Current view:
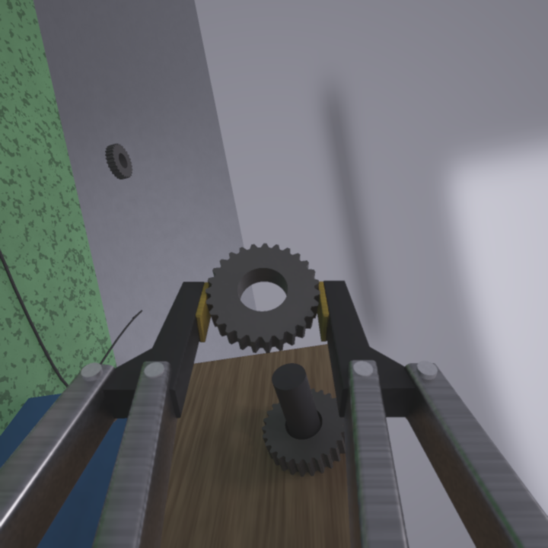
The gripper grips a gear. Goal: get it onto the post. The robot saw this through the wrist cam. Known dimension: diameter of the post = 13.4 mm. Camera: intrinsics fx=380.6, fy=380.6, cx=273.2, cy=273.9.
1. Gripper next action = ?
Swing the gear's tail end 7 degrees left and 28 degrees away from the camera, pivoting on its leading end. Then push it straight on.

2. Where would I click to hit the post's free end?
(288, 376)

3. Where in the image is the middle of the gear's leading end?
(263, 302)

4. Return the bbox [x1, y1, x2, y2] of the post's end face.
[271, 363, 305, 389]

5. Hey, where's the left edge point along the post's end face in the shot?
(272, 381)

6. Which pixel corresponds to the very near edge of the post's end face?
(292, 388)

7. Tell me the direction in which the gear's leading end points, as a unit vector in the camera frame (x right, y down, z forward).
[0.01, 0.54, 0.84]

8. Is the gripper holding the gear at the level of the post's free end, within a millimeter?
no

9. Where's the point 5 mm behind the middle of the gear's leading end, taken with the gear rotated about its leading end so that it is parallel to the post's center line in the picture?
(259, 290)

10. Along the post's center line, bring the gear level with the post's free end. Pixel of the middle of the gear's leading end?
(287, 376)

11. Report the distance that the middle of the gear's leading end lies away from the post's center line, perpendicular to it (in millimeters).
0

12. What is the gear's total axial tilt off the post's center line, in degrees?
29
